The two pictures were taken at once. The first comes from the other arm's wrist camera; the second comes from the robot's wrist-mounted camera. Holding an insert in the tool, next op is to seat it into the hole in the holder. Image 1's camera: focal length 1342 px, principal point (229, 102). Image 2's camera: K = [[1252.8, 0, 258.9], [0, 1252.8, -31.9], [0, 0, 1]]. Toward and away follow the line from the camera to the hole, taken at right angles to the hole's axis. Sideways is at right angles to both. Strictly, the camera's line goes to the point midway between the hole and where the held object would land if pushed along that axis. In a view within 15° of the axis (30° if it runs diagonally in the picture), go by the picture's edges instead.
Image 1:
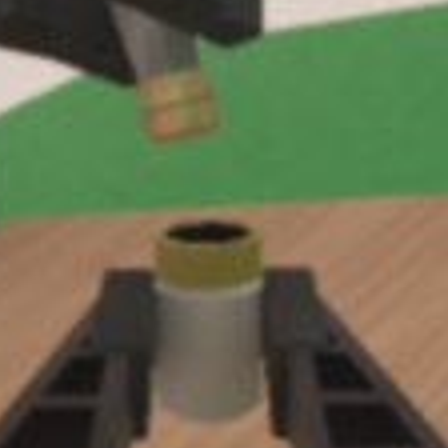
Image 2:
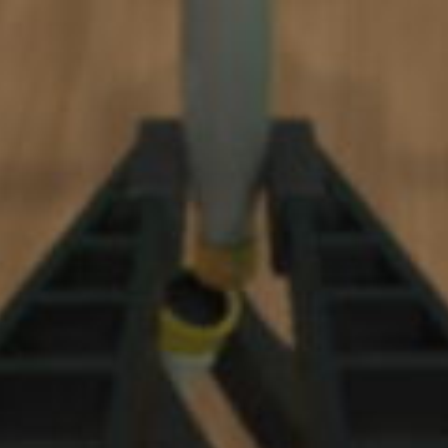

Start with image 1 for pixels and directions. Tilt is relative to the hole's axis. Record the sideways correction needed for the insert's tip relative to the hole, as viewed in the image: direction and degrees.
Left, 12.0°
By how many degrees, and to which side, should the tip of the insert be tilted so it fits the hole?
12.0° to the left
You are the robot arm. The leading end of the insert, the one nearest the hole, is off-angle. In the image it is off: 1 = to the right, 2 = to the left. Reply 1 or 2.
1
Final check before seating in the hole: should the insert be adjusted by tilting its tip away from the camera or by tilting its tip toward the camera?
It should be adjusted by tilting its tip 18.3° away from the camera.
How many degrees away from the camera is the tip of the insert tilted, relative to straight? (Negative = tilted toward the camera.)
-18.3°
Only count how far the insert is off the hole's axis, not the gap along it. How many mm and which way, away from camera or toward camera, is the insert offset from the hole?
4 mm toward the camera.
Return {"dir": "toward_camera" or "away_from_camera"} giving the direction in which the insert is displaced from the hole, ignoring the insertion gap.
{"dir": "toward_camera"}
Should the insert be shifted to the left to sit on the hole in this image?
No
